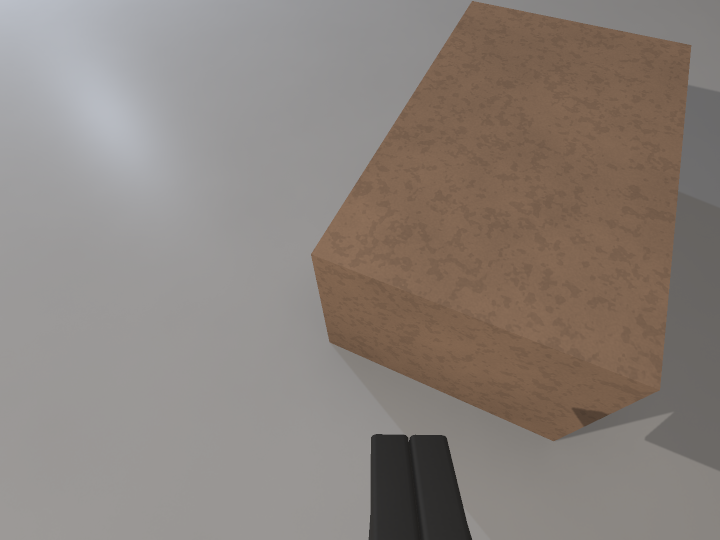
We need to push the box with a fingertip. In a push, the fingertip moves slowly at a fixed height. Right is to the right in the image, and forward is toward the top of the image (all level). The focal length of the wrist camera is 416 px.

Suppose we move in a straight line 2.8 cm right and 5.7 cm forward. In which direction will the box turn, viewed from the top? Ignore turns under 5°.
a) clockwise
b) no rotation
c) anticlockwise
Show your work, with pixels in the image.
The push goes from [407, 466] to [480, 278].
In the image, it goes mostly up.
The center of mass is at [508, 195]. Projected to the push's height, it's at [529, 144].
The push's line passes through the center of mass.
Pushing up, through the center of mass, slides it with almost no turn.
Answer: b
